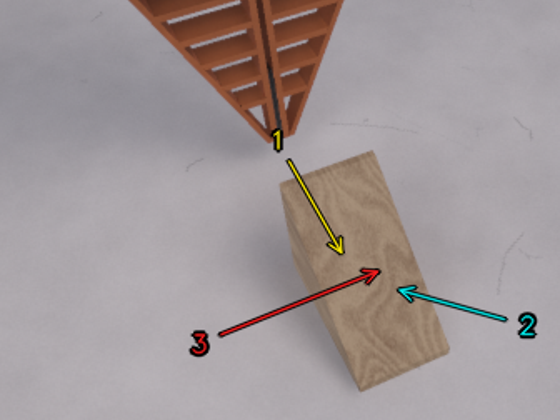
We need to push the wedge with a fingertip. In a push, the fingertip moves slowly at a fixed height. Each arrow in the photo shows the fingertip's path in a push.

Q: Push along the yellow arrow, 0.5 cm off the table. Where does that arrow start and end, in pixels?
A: From (288, 160) to (341, 252)

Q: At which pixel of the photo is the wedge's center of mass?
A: (356, 265)

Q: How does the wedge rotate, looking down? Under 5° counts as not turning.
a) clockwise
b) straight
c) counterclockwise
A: b
